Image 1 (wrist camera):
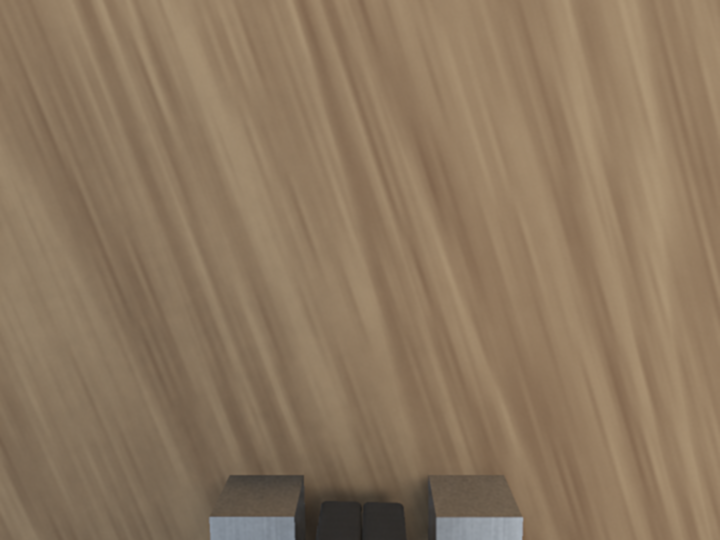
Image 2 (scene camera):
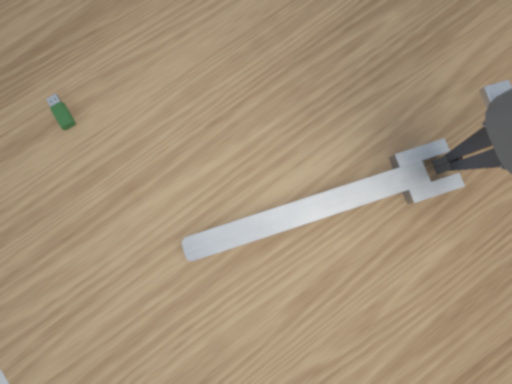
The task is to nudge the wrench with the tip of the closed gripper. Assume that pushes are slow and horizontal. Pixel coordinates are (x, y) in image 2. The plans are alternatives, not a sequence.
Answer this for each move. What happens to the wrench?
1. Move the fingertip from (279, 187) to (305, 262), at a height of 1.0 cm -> It slides, and turns counterclockwise by about 25° (seen from above).
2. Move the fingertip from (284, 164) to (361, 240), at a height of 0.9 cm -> It slides, and turns counterclockwise by about 15° (seen from above).
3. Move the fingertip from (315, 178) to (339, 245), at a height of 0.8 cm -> It slides, and turns counterclockwise by about 20° (seen from above).
